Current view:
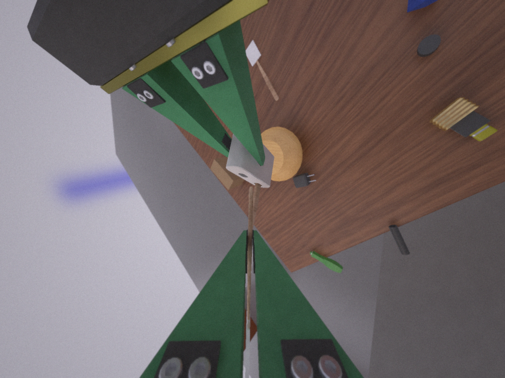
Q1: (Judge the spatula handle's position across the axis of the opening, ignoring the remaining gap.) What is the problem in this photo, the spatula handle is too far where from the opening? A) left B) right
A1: B
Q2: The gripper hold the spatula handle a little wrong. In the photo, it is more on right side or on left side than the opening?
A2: Right side
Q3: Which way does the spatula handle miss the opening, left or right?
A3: right
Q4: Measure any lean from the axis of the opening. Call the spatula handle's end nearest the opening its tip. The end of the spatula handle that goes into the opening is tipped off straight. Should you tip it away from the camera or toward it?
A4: toward
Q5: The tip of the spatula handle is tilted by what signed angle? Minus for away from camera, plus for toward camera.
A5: -5°
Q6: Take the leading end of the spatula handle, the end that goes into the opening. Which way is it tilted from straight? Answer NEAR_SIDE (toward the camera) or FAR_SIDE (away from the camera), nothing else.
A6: FAR_SIDE
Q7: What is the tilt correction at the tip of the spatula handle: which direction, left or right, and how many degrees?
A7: Right, 8°
